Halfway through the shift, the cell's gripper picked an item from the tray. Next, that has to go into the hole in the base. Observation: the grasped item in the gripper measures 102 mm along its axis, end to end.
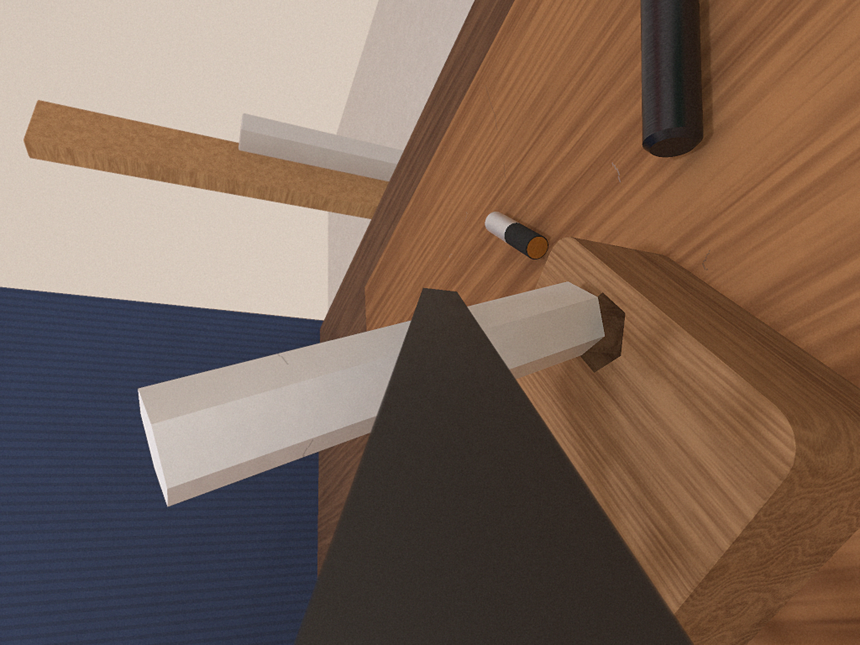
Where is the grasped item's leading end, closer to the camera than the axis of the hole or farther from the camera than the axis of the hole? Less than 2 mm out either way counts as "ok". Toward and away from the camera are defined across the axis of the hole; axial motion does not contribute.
Farther
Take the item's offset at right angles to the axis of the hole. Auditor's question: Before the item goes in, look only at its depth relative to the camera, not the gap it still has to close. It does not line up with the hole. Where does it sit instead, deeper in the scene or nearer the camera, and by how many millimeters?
Deeper in the scene, 6.0 mm
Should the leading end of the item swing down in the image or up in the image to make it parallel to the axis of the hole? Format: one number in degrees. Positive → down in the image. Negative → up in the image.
17
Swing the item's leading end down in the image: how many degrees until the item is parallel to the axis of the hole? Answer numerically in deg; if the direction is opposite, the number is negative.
17
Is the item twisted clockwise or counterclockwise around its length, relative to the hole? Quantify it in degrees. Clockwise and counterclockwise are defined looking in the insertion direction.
4° counterclockwise
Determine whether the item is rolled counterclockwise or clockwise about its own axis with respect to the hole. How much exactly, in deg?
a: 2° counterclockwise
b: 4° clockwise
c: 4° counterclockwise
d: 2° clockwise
c
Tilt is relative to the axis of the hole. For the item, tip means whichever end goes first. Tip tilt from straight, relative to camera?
13° away from the camera.
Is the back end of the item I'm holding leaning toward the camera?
Yes.
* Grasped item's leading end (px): [574, 318]
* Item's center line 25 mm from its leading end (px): [504, 340]
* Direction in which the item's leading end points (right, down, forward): [0.82, -0.21, 0.54]
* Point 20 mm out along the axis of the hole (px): [531, 324]
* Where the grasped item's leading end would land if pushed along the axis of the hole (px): [585, 319]
